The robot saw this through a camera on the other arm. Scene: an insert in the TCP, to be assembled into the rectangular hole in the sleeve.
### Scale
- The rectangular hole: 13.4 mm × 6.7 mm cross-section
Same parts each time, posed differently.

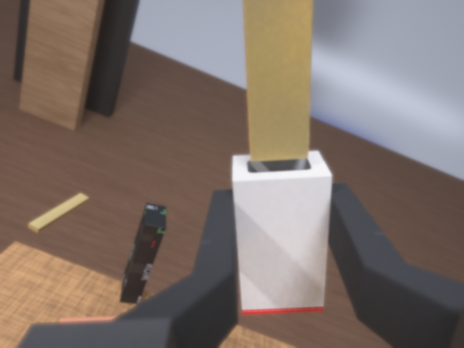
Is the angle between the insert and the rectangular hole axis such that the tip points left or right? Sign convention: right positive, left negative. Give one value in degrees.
0
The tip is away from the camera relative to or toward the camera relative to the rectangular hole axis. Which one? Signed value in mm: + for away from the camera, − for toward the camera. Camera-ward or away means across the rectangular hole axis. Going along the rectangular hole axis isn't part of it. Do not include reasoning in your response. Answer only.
0.0
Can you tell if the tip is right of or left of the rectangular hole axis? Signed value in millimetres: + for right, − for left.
0.0
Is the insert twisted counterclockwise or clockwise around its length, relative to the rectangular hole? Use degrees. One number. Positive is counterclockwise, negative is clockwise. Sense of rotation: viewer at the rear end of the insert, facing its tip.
0
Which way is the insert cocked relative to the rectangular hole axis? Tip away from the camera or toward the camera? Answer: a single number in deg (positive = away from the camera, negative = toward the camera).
0
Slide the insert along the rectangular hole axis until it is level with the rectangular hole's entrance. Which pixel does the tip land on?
(278, 164)

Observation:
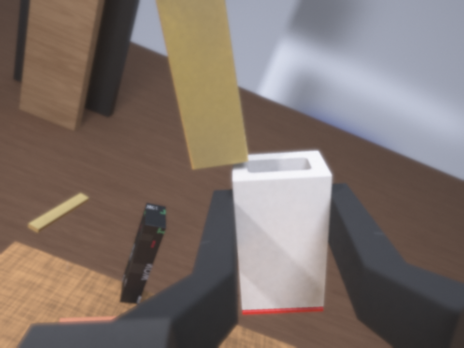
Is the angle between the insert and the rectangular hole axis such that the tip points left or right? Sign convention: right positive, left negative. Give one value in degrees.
+5
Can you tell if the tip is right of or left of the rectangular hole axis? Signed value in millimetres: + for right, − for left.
-12.3
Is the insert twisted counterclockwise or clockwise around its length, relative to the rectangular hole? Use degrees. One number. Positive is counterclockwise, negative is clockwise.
0
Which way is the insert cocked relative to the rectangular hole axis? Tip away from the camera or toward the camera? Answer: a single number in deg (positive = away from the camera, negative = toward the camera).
-2
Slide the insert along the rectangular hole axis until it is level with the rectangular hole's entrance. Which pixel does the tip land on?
(221, 167)

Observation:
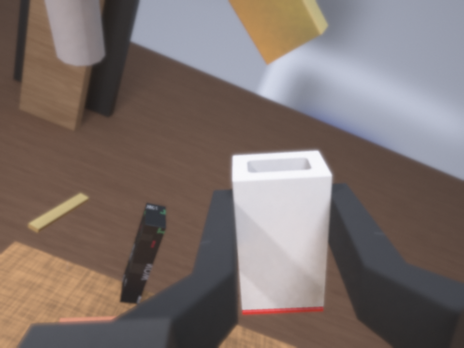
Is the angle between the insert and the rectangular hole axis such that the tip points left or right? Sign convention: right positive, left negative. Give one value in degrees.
+30
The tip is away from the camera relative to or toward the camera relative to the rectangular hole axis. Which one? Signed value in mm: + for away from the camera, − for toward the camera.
+0.5
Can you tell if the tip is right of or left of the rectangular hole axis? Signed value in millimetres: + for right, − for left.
+3.5
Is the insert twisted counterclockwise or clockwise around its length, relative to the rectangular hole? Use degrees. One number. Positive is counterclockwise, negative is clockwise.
-27
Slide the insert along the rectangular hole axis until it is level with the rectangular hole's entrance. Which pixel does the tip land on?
(295, 163)

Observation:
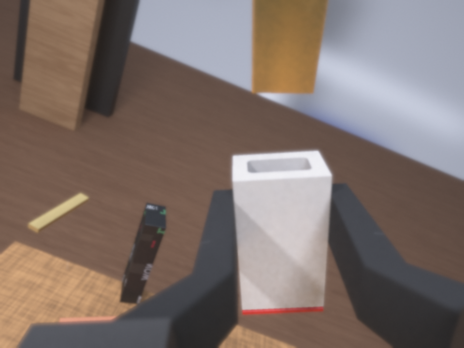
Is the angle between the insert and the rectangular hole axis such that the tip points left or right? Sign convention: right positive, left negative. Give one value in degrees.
-4
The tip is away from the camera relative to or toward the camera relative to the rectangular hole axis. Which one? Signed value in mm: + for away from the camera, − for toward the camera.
+1.4
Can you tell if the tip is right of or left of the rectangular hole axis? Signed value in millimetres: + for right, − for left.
+0.9
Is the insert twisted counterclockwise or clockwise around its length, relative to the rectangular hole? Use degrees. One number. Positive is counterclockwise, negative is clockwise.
-5
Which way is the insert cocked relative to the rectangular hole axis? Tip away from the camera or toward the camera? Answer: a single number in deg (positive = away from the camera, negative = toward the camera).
+22
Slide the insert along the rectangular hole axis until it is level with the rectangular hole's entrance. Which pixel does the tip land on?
(282, 162)

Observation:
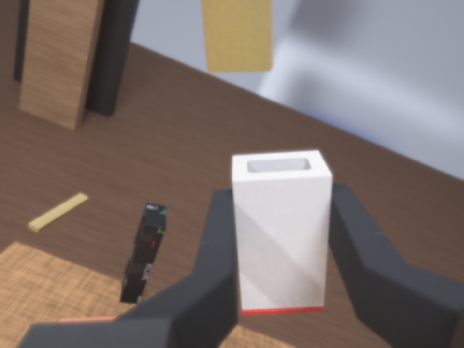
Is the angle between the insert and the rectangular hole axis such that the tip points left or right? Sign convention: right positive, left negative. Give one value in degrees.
0
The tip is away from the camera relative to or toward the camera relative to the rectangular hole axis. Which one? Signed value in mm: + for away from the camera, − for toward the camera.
+0.1
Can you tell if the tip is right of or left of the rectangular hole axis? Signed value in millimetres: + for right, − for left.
-6.9
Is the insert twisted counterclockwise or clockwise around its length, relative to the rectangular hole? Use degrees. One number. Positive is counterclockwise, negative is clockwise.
-12
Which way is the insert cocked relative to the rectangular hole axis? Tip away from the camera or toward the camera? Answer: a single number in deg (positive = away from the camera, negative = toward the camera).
+2
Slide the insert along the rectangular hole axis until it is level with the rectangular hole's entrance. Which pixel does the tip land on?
(246, 165)

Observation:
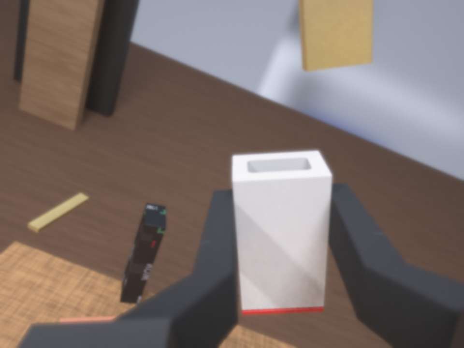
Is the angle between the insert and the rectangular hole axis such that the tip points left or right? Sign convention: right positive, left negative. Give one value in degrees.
+4
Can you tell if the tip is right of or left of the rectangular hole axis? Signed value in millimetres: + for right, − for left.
+10.7
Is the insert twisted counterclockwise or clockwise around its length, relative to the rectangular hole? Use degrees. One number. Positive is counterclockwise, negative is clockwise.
0
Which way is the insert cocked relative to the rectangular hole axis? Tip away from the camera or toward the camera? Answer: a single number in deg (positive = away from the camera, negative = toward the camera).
-3
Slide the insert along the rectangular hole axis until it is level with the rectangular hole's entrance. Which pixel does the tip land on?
(330, 162)

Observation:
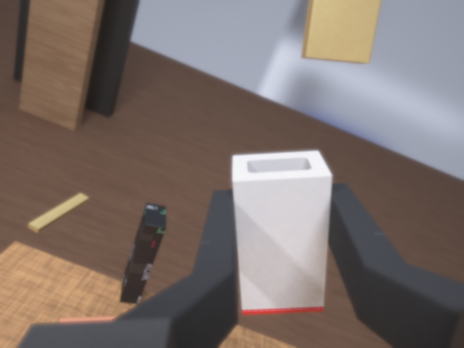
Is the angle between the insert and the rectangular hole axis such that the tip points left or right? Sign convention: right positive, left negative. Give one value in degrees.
-7
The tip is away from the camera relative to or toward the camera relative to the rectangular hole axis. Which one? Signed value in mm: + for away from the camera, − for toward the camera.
+2.3
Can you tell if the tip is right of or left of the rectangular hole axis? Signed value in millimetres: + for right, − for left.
+10.5
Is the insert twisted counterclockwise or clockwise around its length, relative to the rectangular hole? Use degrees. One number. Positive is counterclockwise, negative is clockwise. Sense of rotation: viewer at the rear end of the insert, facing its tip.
0
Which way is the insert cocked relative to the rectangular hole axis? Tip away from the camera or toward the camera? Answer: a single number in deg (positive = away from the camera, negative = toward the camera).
-12
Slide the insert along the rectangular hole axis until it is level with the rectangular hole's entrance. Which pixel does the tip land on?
(328, 161)

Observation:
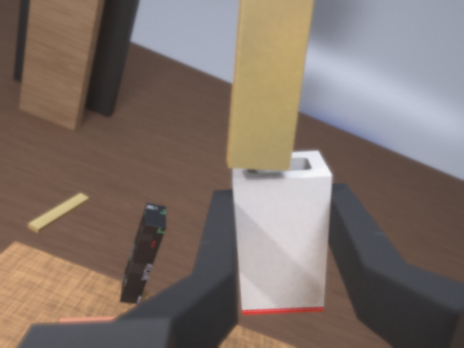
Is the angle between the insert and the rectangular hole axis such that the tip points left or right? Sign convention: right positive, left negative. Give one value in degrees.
-8
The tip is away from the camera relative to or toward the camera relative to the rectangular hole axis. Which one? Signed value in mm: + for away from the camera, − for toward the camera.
-6.1
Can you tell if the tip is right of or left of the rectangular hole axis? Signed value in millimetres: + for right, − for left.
-4.2
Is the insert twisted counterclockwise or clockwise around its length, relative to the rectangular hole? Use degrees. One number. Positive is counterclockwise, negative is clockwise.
+5
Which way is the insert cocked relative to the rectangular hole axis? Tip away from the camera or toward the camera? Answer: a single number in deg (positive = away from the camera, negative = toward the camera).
-6
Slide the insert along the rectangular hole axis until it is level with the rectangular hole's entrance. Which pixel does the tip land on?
(258, 178)
